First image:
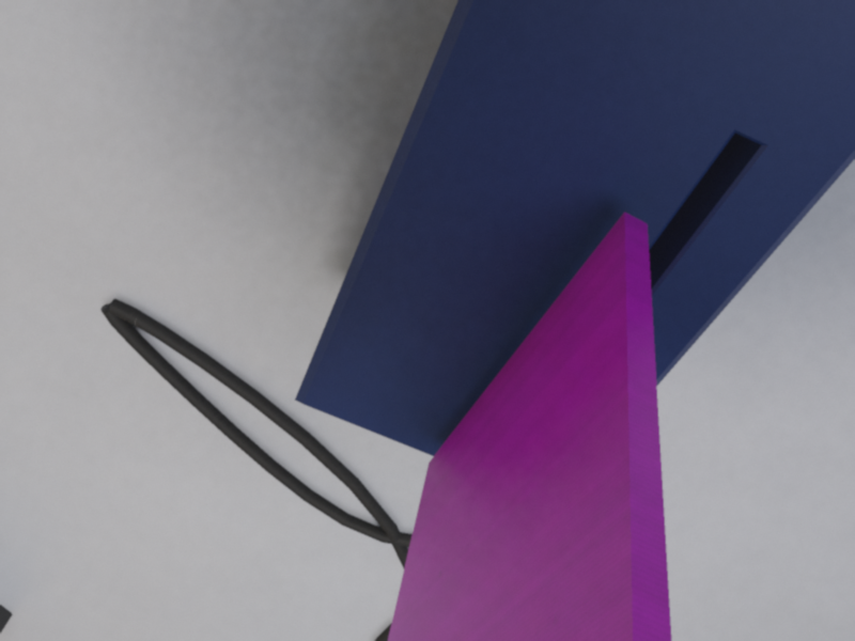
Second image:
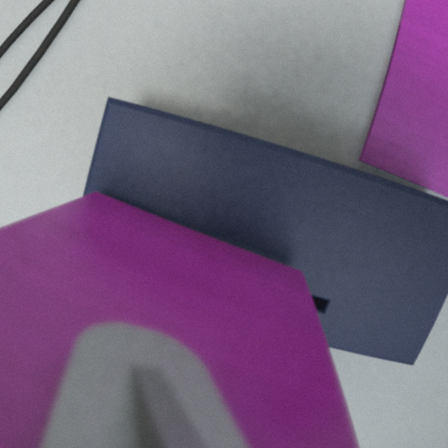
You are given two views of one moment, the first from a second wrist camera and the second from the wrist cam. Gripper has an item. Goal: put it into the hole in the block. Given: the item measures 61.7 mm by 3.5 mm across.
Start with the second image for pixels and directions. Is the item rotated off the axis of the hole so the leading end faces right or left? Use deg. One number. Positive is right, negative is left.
1

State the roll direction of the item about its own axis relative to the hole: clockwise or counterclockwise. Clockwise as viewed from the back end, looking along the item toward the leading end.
Clockwise

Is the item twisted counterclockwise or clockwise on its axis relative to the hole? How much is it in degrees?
Clockwise, 4°

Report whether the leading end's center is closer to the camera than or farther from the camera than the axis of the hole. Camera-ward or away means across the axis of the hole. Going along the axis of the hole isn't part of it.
Closer

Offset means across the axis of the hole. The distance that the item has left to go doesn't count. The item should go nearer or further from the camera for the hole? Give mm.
Further, 12 mm.

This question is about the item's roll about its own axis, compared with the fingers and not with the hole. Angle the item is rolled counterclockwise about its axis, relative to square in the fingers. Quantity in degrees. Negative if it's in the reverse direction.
1
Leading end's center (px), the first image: [520, 361]
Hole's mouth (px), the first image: [623, 308]
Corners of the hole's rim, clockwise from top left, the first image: [735, 134], [762, 146], [542, 432], [522, 424]
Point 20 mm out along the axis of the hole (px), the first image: [625, 399]
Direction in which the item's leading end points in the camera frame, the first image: [0.18, -0.63, 0.75]
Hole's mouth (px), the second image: [229, 278]
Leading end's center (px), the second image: [195, 237]
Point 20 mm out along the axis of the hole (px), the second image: [225, 306]
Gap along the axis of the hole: 6 mm
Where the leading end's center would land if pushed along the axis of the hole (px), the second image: [198, 232]
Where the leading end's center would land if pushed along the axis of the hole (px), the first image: [523, 336]
